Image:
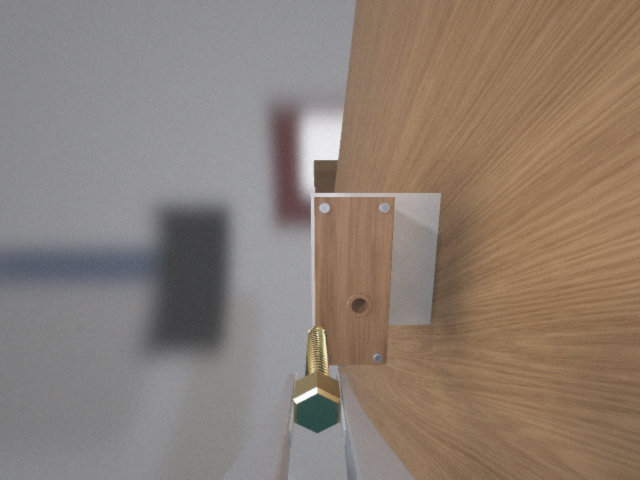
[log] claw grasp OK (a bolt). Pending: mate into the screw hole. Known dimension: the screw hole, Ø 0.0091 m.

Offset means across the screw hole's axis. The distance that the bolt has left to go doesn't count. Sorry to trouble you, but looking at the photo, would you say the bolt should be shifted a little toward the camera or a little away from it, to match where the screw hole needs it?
away
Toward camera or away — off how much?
8 mm toward the camera.
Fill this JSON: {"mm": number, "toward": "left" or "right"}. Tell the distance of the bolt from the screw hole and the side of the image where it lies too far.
{"mm": 22, "toward": "left"}
